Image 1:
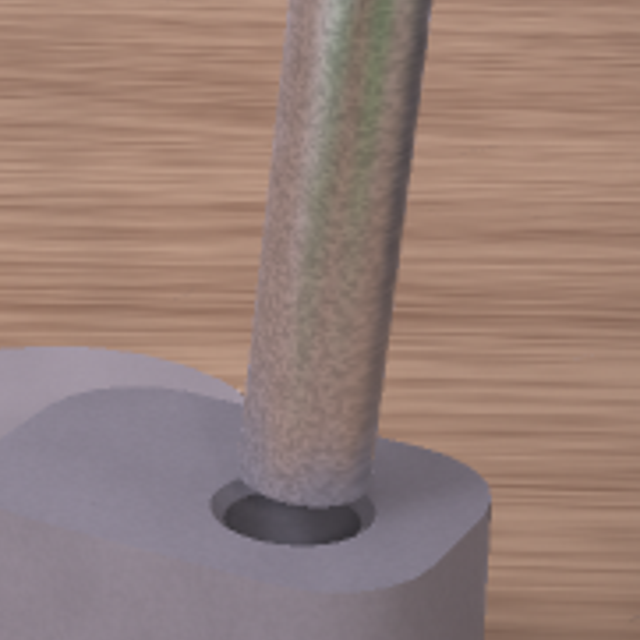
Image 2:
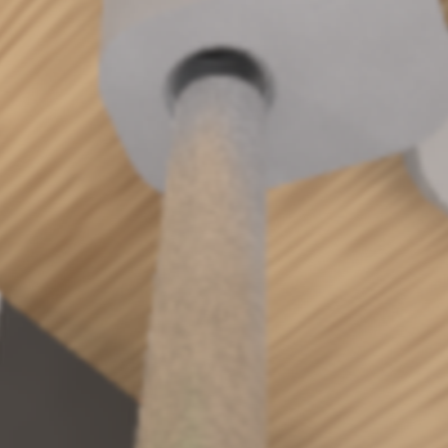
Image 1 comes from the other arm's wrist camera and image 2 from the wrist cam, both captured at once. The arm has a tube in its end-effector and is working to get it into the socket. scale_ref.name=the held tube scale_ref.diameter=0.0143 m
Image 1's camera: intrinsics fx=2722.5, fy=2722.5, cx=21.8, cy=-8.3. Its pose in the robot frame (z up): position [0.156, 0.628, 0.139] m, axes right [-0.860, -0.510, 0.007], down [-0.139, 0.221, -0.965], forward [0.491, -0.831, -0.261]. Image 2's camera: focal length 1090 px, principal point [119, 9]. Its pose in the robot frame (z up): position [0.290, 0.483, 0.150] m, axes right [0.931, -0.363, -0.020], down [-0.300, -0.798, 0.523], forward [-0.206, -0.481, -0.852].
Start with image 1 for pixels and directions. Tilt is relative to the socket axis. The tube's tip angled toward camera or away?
away
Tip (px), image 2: [220, 113]
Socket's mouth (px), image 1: [292, 508]
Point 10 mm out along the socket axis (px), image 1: [296, 421]
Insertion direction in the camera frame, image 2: [0.02, -0.52, 0.85]
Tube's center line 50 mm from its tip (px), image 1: [356, 32]
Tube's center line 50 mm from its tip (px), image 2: [205, 375]

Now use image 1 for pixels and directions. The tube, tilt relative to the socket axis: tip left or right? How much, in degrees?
Left, 4°

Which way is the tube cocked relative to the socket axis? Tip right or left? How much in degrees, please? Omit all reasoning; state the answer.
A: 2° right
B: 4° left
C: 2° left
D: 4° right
B

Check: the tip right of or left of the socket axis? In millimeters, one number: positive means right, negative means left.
+1.0

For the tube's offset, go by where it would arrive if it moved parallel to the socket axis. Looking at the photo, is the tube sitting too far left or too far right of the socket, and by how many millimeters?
Too far right, 1.0 mm
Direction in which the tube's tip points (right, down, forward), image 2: [0.11, -0.53, 0.84]
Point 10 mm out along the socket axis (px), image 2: [223, 131]
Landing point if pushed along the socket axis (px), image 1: [302, 504]
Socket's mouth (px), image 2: [219, 92]

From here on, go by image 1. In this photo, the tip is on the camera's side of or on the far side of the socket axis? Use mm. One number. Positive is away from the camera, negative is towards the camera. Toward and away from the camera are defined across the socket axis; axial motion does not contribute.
+1.1
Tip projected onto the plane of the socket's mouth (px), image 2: [219, 99]
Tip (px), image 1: [303, 472]
